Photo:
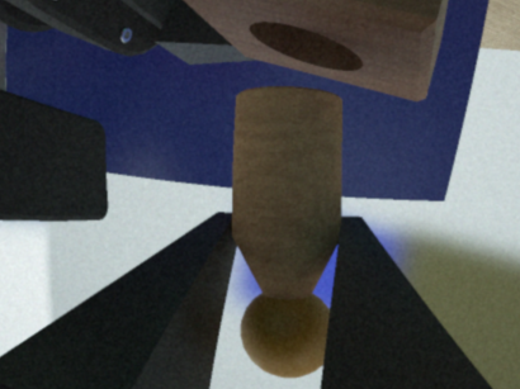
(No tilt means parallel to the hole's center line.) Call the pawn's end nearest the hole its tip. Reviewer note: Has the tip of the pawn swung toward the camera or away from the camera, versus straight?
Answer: The tip has swung 4° away from the camera.

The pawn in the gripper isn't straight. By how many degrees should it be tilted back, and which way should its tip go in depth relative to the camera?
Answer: 4°, tip toward the camera

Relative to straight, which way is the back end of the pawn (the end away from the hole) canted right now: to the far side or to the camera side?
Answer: Camera side

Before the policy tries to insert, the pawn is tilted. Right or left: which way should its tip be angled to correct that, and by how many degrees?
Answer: Right, 16 degrees

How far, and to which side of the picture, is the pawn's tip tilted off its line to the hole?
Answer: 16° to the left

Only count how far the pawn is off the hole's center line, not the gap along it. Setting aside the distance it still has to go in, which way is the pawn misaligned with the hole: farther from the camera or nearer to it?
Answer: Farther

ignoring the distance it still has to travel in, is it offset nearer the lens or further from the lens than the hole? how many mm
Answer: further from the lens, 4.0 mm
